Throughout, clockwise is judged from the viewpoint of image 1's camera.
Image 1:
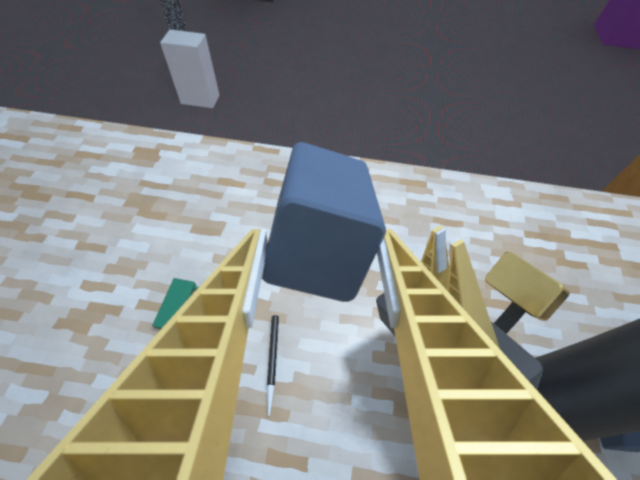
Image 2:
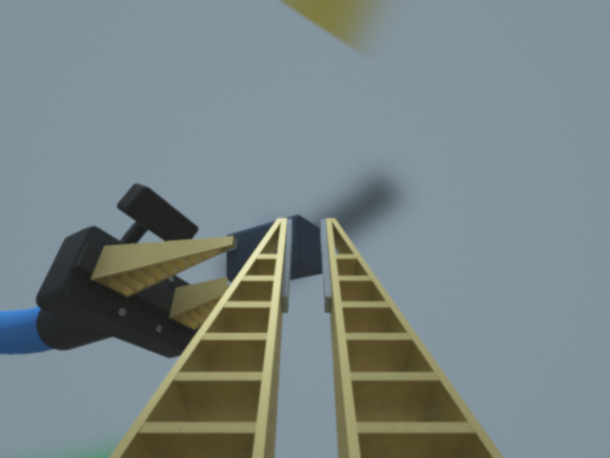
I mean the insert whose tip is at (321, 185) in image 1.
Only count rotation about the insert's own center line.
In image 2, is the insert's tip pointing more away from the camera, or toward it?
toward

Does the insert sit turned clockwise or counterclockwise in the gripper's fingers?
clockwise

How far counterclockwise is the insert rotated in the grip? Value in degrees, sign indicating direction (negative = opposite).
-17.4
